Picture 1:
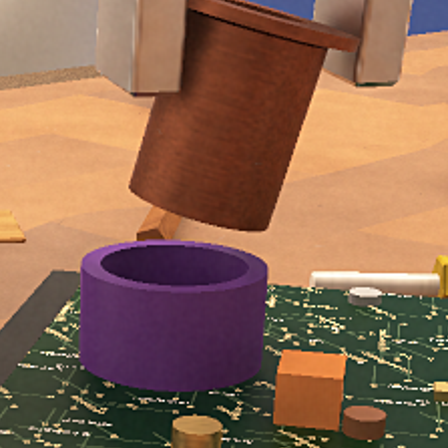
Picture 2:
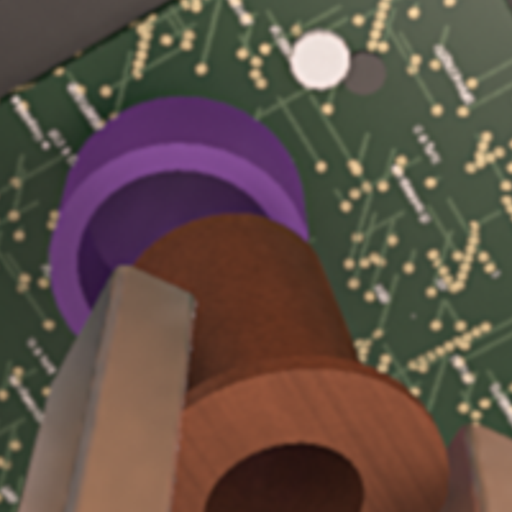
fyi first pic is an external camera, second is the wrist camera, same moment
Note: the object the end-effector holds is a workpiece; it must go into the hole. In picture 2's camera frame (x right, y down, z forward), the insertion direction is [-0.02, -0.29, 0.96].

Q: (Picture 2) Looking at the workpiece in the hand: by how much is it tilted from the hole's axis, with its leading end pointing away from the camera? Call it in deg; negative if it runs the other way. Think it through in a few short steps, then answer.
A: Leading end at (222, 303)
30 mm back along its center line: (277, 485)
If it were straight, that would be at (221, 445)
The difference has a component of 44.1 px away from the camera
At about 9.04 px/mm, that's 44.1 / 9.04 = 4.9 mm
Its rear end leans asin(4.9 / 30) = 9° that way, so its leading end points towards the camera
Final answer: -9

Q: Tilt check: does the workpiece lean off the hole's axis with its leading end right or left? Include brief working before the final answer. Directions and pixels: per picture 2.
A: Leading end at (222, 303)
30 mm back along its center line: (277, 485)
If it were straight, that would be at (221, 445)
The difference has a component of 58.4 px right
At about 10.29 px/mm, that's 58.4 / 10.29 = 5.7 mm
Its rear end leans asin(5.7 / 30) = 11° that way, so its leading end points left
Final answer: left
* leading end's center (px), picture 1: (198, 206)
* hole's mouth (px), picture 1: (174, 264)
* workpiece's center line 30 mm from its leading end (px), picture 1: (254, 28)
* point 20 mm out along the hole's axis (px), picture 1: (179, 145)
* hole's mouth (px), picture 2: (180, 265)
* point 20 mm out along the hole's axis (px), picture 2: (174, 345)
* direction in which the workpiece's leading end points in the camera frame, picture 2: [-0.20, -0.44, 0.87]
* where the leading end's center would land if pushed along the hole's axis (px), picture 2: (223, 268)
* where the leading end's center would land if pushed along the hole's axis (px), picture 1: (195, 259)
